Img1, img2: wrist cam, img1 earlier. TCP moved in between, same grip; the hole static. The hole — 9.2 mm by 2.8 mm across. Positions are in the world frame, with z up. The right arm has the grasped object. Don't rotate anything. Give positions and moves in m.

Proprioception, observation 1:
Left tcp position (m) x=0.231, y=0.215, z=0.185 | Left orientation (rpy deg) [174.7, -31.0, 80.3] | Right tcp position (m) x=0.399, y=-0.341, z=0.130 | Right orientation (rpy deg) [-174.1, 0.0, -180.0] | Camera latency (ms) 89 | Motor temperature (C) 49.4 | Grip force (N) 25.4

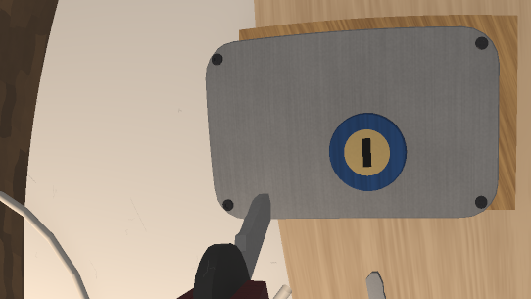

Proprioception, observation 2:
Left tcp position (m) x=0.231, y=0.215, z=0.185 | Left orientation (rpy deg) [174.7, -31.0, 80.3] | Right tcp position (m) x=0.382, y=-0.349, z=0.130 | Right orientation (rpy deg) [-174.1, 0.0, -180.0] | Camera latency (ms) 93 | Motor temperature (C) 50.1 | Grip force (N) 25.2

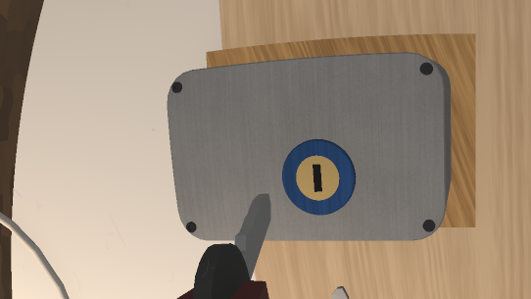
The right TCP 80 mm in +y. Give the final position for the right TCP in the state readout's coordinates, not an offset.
x=0.382, y=-0.269, z=0.130
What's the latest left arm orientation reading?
[174.7, -31.0, 80.3]
